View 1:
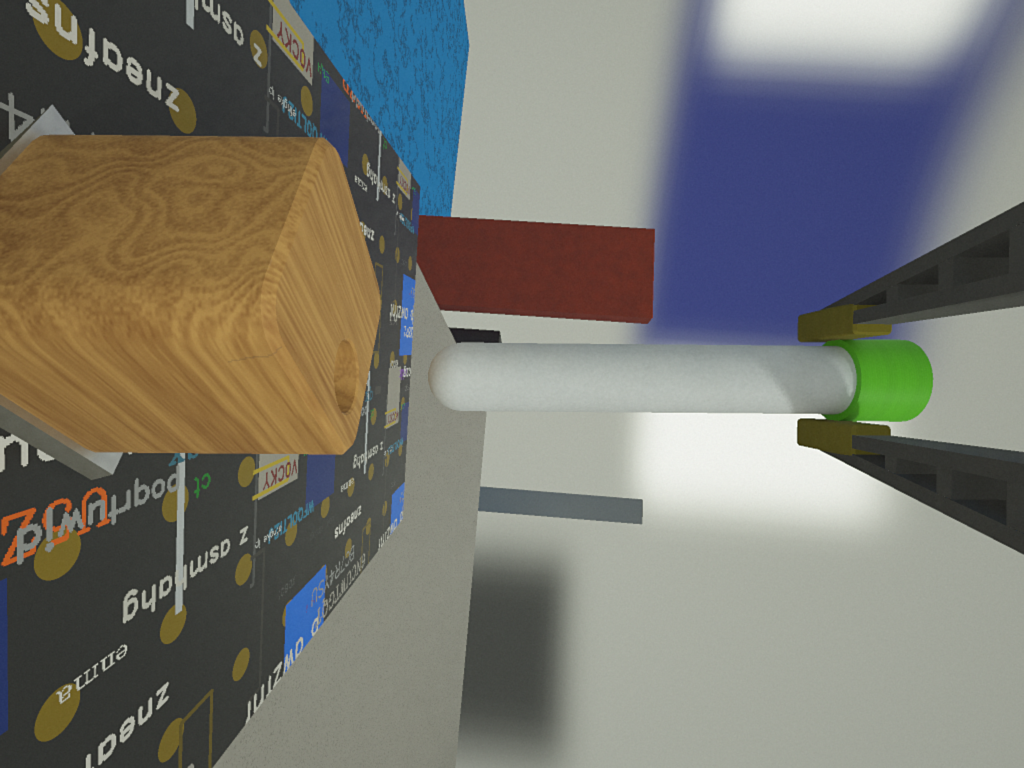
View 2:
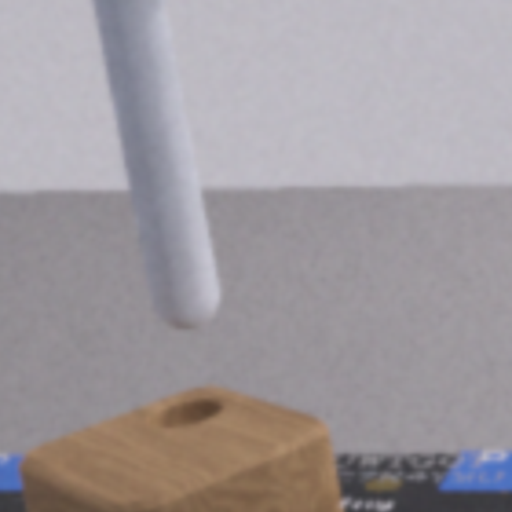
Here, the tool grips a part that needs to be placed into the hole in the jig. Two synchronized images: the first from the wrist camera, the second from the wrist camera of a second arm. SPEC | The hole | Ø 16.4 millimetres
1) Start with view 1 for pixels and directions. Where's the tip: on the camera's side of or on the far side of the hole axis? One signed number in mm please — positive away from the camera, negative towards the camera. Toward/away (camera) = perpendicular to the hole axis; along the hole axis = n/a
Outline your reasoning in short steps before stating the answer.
View 1: tip at [429, 376], hole at [347, 376]
View 2: tip at [191, 327], hole at [185, 412]
Let g be the gap along the axis, d the offset away from view 1's camera, and s the offset downward in view 1
s ≈ -0.1 mm
In view 1 it looks 16.5 mm out along the axis: 0.95 g + 0.31 d = 16.5
In view 2 it looks 4.7 mm across the axis (right is positive): -0.88 d + 0.47 s = 4.7
Solving: g = 19.1 mm, d = -5.4 mm
=> -5.4
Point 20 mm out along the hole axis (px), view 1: [436, 377]
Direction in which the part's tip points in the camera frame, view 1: [-1.00, -0.01, 0.00]
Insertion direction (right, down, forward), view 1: [-1.00, -0.01, 0.00]
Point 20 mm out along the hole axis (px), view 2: [168, 324]
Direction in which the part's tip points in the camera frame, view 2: [0.17, 0.97, 0.16]
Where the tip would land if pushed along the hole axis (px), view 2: [207, 411]
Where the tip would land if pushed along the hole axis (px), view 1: [339, 375]
